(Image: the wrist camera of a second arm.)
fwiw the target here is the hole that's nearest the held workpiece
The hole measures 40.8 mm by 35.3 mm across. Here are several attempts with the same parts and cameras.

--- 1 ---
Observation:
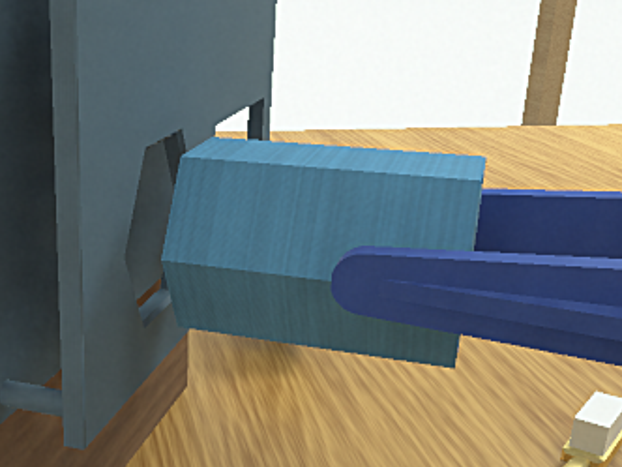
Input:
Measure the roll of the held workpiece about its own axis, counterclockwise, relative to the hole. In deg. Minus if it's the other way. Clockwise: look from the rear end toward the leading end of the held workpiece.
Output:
0.0

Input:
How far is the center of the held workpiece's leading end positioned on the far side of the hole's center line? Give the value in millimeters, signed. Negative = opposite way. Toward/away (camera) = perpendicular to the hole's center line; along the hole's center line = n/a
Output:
0.0

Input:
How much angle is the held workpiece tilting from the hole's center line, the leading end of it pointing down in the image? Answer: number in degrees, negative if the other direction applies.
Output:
0.0

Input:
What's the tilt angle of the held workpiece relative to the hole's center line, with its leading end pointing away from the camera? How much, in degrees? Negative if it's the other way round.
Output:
0.0

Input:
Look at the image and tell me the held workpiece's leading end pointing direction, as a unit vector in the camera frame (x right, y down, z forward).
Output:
[-0.92, -0.14, 0.36]

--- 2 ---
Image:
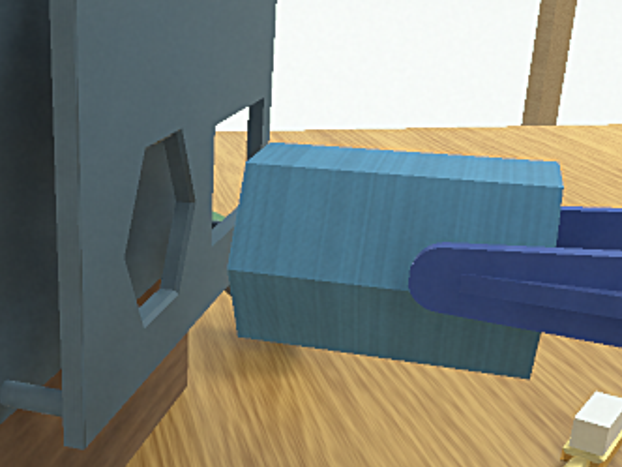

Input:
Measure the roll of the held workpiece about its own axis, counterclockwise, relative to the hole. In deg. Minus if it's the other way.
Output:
0.0

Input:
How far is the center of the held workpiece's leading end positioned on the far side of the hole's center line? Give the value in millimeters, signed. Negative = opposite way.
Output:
-0.1

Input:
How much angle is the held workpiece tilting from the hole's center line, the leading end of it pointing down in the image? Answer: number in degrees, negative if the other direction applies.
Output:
0.2

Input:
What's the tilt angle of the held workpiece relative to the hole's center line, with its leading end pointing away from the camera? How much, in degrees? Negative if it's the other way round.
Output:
-0.6

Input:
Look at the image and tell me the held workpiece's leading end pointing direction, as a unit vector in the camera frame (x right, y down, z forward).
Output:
[-0.93, -0.13, 0.35]

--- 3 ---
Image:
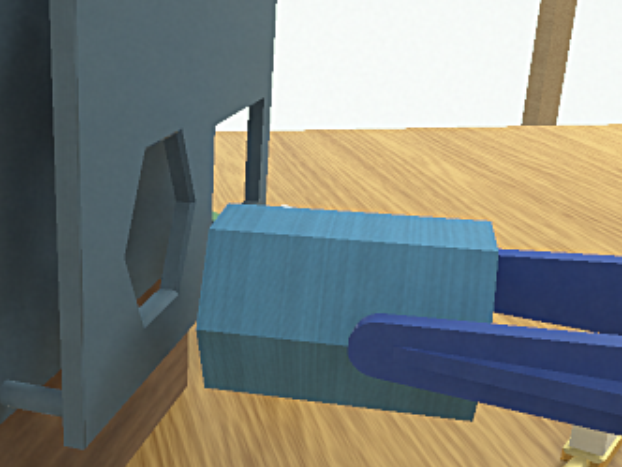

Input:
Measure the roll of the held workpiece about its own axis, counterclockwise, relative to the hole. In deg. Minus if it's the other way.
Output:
0.0

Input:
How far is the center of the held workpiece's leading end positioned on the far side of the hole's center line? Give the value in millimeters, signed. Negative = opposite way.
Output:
9.0

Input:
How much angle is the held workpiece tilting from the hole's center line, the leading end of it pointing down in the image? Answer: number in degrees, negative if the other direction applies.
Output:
2.0

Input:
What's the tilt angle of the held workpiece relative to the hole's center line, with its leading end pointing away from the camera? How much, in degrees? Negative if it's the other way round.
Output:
-5.2

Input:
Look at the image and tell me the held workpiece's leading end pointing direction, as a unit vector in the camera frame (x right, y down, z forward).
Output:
[-0.95, -0.10, 0.28]

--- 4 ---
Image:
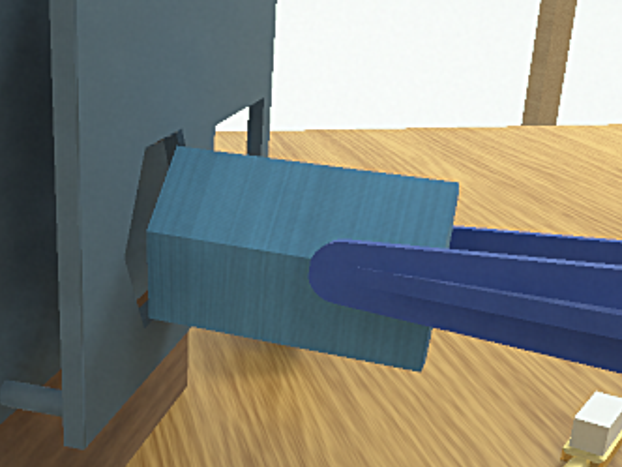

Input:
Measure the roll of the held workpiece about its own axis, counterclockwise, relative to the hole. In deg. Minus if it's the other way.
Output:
-17.8

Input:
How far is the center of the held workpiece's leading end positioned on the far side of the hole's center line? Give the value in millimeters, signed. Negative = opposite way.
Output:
3.6

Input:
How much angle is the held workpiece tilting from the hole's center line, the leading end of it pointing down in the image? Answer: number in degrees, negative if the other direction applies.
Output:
-2.8

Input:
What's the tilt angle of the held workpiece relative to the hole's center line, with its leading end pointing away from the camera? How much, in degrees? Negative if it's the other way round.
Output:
-0.9

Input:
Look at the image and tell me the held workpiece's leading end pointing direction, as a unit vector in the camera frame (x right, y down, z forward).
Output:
[-0.92, -0.18, 0.34]

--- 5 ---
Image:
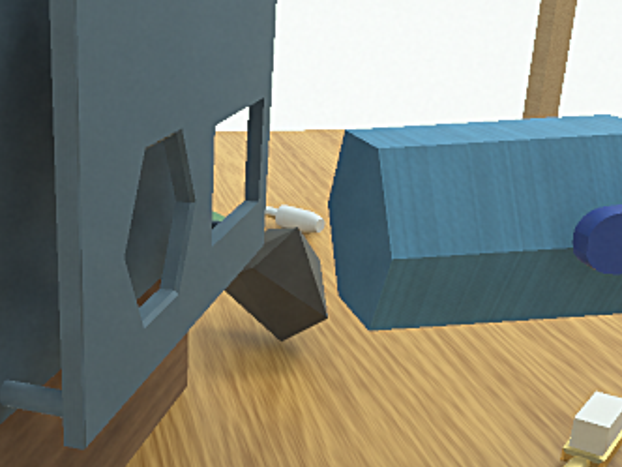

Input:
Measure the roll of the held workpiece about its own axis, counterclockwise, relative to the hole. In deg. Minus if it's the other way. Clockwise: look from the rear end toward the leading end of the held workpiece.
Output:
-0.8

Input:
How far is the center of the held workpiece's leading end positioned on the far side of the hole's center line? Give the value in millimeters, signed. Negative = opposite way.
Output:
1.6

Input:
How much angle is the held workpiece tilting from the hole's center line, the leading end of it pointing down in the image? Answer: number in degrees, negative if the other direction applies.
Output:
9.6

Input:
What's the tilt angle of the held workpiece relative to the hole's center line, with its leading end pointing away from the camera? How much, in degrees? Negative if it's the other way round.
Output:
-24.8

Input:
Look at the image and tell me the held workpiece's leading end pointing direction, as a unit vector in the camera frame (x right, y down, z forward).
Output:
[-1.00, 0.07, -0.04]

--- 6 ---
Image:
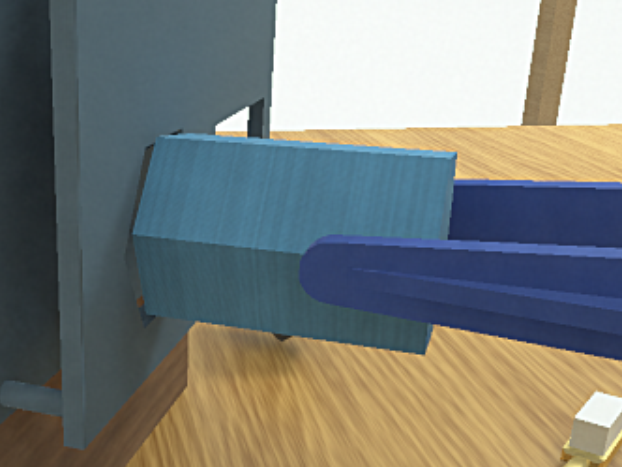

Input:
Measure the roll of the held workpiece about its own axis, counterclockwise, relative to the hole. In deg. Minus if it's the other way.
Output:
-8.4

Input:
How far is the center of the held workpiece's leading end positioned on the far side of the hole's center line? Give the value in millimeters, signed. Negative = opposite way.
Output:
-2.3

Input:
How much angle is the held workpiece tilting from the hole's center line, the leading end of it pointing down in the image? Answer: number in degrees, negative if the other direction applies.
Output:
0.0

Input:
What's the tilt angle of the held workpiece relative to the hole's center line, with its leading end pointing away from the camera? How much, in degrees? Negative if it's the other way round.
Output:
0.0

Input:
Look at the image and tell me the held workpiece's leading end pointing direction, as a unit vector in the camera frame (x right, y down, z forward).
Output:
[-0.92, -0.14, 0.36]
